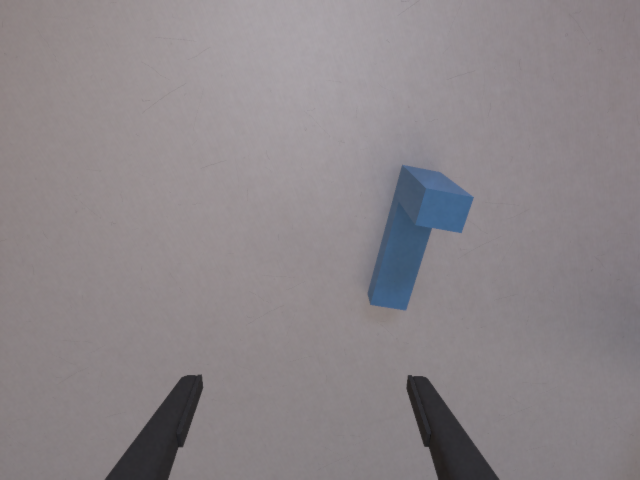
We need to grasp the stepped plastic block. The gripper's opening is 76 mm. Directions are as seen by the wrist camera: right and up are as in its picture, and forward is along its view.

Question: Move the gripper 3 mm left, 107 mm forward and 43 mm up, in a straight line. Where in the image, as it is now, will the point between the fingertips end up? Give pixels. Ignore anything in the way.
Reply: (307, 255)

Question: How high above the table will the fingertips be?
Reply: 45 mm

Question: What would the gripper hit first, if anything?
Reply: Nothing

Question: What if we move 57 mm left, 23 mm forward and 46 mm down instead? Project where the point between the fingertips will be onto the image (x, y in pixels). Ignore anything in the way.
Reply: (174, 470)

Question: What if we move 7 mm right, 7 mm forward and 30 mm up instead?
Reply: (323, 299)

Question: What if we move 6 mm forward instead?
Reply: (306, 375)

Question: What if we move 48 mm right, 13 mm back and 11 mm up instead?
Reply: (443, 362)

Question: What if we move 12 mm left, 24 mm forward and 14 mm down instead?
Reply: (280, 393)

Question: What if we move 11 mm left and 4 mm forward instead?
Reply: (276, 377)

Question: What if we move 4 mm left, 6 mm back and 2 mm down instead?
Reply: (293, 392)

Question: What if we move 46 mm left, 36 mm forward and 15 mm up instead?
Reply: (208, 320)
